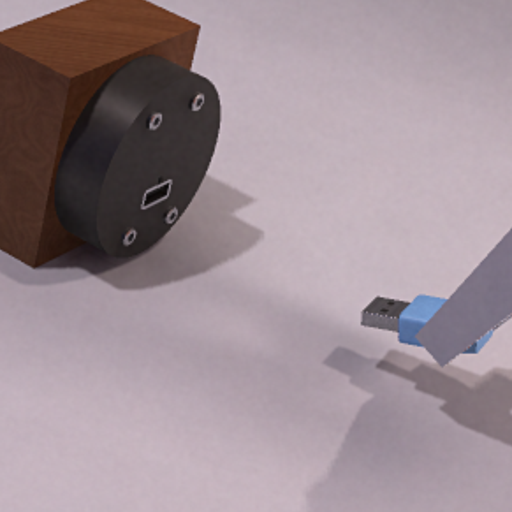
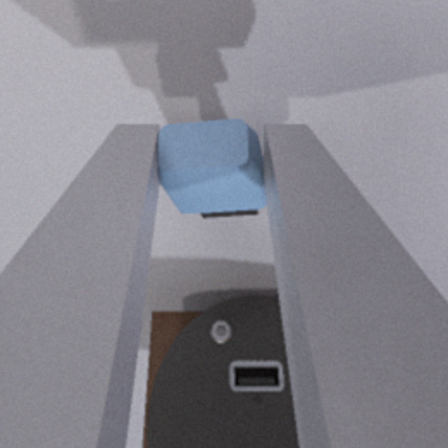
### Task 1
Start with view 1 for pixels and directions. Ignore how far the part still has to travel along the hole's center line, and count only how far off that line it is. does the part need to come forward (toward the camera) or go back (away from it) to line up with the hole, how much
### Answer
forward, 10.6 mm
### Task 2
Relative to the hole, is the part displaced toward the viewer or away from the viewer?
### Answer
Away from the viewer
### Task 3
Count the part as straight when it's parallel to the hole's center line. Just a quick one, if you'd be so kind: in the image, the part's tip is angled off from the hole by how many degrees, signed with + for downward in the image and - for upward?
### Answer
+17°
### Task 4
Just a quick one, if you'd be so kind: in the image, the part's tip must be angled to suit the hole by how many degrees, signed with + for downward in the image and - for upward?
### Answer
-17°
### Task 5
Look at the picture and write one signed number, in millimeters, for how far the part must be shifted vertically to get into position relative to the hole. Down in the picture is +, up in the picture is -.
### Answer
-1.2 mm
